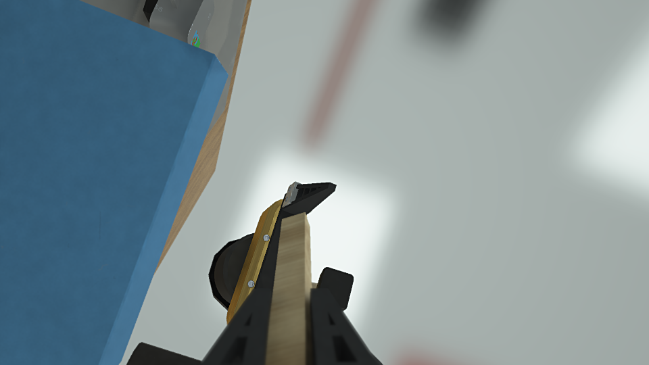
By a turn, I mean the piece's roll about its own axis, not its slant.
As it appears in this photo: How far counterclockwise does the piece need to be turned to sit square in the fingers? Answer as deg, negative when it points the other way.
-20
